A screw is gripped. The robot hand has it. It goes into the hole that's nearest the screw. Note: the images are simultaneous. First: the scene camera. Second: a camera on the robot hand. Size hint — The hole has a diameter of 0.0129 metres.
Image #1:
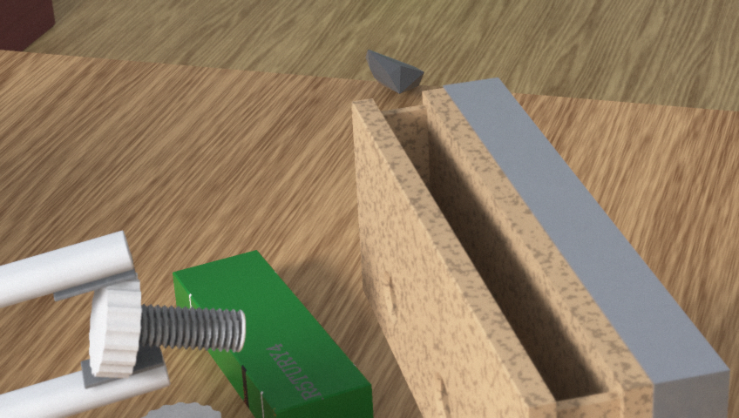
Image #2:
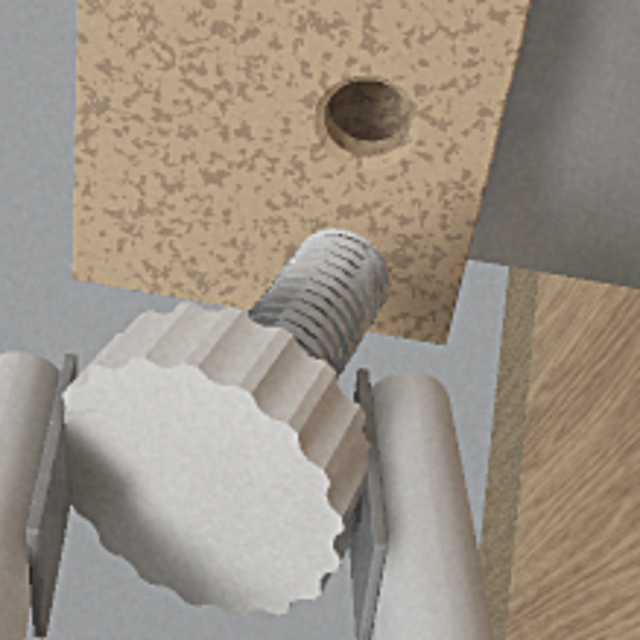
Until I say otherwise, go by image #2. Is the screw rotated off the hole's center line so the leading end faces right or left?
right
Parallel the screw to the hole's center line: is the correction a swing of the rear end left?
no
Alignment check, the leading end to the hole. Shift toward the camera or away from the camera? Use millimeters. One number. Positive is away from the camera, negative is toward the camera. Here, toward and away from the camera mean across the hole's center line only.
4
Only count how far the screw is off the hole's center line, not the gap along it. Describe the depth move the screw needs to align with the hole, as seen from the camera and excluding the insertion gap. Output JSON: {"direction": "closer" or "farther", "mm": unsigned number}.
{"direction": "farther", "mm": 4}
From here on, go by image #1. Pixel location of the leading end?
(241, 331)
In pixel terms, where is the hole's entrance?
(390, 298)
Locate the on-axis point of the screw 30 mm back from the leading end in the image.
(133, 324)
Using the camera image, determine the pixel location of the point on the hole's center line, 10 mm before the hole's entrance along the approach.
(356, 303)
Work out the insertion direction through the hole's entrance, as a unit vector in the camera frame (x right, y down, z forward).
[0.97, -0.15, 0.18]
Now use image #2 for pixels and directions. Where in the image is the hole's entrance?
(366, 123)
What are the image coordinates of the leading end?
(344, 271)
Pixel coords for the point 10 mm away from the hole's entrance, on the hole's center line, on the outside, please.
(361, 156)
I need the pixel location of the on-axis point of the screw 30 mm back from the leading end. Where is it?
(235, 429)
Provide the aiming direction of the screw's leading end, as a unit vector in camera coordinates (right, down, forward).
[0.40, -0.46, 0.79]
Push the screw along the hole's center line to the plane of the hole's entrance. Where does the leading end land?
(372, 102)
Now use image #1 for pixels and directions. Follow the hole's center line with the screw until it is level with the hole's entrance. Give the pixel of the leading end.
(393, 305)
